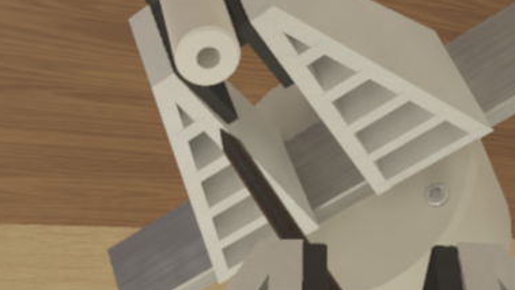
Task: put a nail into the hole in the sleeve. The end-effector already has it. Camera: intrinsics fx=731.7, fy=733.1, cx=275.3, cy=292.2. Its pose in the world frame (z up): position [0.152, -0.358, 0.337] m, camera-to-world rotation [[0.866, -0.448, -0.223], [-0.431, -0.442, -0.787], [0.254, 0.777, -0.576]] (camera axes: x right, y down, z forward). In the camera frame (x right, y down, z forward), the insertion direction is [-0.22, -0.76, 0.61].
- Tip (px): (220, 129)
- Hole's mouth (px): (208, 58)
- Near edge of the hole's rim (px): (205, 47)
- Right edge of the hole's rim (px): (220, 54)
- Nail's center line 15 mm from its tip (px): (270, 204)
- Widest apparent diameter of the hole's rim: 25 px
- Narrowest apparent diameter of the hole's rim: 22 px
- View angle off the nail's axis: 41.6°
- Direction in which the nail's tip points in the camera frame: [-0.42, -0.70, 0.58]
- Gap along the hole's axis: 16 mm
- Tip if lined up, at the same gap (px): (229, 129)
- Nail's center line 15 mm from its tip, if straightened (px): (244, 211)
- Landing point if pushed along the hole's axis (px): (200, 57)

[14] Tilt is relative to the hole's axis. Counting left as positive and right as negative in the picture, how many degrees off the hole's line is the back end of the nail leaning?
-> -11.9°

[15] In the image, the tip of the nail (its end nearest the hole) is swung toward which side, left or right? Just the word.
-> left

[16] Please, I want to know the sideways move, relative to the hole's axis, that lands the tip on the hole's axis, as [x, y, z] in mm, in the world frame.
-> [0.9, -0.8, 0.0]

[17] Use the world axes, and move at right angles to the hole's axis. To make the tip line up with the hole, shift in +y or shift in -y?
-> -y

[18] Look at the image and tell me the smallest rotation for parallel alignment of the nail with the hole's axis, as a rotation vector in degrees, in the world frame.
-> [-5, -11, 1]

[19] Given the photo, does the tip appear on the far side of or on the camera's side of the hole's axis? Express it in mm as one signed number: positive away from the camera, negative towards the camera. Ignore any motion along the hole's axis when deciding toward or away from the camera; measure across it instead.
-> 0

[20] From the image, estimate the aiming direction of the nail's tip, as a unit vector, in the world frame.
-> [-0.18, 0.03, -0.98]
